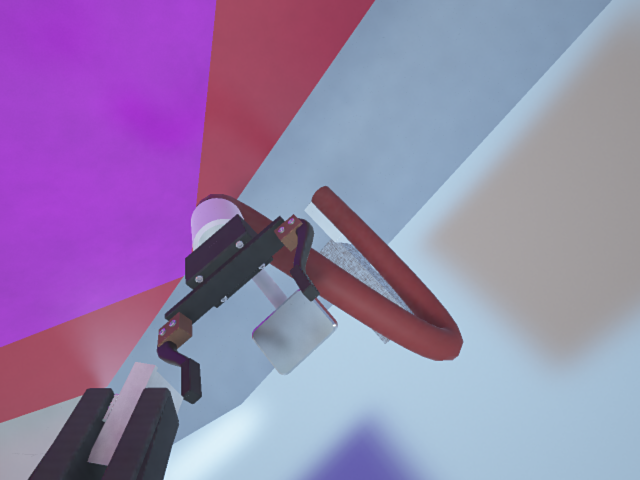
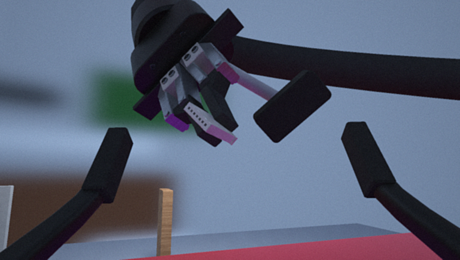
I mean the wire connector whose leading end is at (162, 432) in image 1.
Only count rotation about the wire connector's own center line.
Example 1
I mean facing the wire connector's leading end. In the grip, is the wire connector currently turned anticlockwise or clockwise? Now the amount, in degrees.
9° anticlockwise
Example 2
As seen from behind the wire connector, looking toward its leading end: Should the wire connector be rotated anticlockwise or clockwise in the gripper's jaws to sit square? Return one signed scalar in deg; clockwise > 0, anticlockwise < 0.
-9
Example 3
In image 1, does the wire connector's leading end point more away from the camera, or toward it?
away
